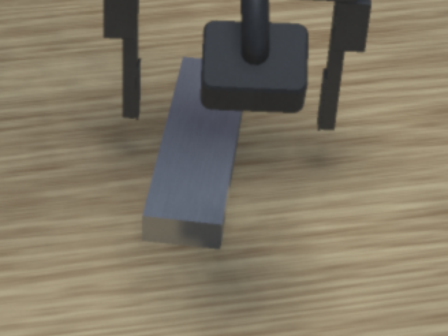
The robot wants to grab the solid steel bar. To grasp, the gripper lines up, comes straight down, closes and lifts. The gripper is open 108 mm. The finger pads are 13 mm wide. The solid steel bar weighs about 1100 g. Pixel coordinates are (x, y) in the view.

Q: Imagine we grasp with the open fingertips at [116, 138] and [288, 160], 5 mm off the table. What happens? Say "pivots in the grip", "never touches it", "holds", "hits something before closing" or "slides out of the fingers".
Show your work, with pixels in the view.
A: Way in: clear.
The fingers overlap it by 13 mm from their tips.
Width at the pads: 44 mm
Once gripped, the pads press on it head-on.
Weight: about 1100 g
Center of mass: [199, 144], 1 mm horizontally from the middle of where it's gripped
The pads can hold that.
Answer: holds
